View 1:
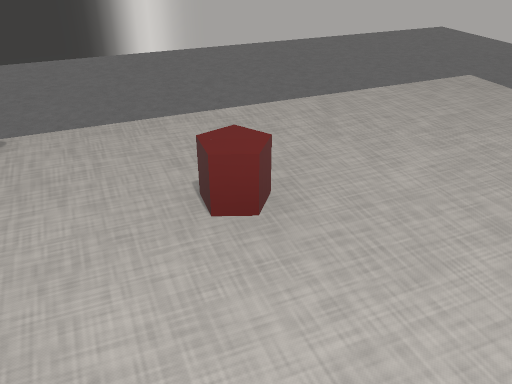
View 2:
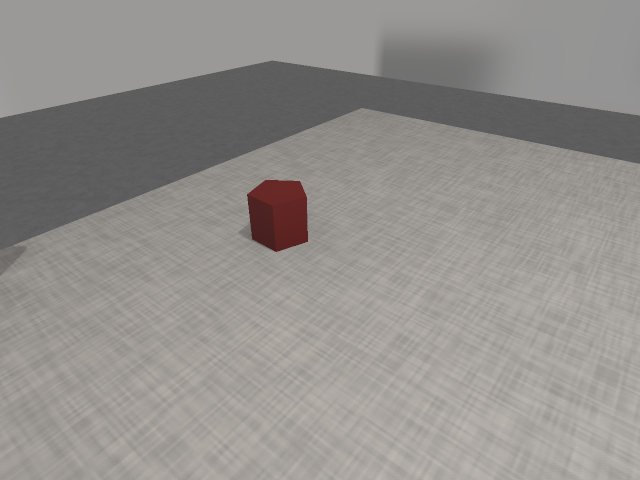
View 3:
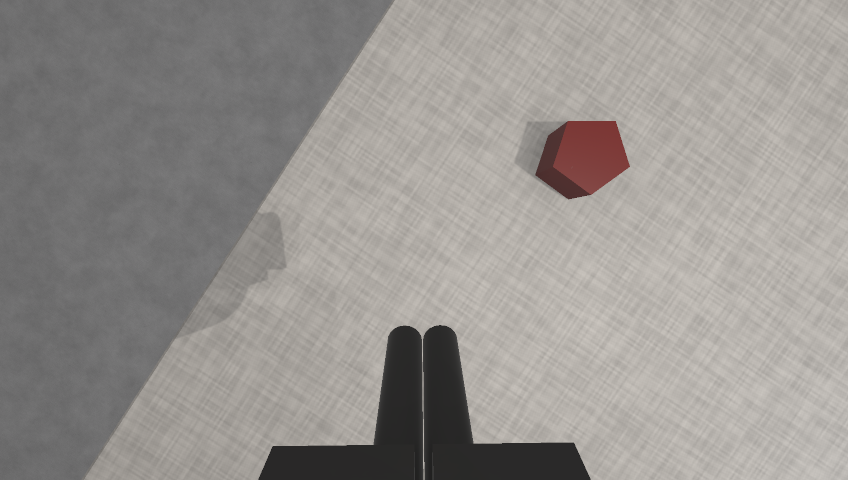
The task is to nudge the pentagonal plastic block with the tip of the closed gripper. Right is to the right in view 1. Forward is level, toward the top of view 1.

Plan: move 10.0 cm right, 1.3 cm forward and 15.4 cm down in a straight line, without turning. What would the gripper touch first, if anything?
The pentagonal plastic block
